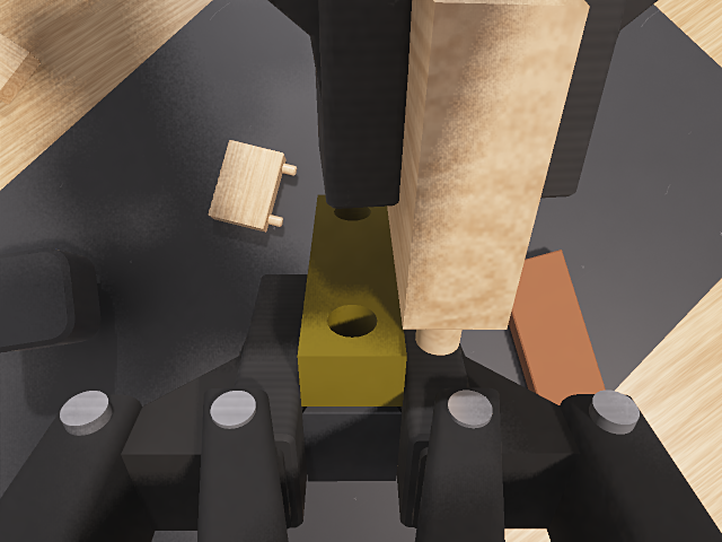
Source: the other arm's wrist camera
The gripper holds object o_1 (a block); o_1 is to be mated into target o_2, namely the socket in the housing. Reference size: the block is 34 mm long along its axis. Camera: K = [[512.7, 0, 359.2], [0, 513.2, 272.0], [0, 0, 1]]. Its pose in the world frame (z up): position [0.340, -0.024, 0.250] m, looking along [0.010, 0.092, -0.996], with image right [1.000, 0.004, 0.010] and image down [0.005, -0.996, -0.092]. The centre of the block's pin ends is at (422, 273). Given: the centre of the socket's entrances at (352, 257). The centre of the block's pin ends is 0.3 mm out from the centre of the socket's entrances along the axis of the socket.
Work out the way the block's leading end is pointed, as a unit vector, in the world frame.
[-0.02, -0.76, -0.65]
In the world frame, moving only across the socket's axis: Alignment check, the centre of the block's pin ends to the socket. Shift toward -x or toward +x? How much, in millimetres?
-x, 9.1 mm
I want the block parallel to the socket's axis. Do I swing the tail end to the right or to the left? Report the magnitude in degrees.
left, 0.9°
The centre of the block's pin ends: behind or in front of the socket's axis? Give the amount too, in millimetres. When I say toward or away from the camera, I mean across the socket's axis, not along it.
in front, 3.3 mm
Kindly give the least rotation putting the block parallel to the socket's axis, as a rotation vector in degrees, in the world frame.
[0, -1, 1]
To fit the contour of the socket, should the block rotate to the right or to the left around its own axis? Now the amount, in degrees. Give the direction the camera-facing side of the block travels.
left, 0.4°
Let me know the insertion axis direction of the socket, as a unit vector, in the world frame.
[0.00, -0.76, -0.65]
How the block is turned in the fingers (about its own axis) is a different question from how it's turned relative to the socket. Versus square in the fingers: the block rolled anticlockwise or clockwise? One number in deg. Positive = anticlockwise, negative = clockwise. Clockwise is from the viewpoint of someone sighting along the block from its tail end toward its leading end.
-5.5
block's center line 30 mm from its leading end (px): (452, 18)
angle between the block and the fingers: 1.6°
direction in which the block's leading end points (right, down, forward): [-0.03, 0.81, 0.58]
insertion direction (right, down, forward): [-0.01, 0.82, 0.58]
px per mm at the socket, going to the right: 7.3
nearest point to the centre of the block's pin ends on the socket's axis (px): (352, 256)
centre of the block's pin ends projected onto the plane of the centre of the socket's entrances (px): (422, 275)
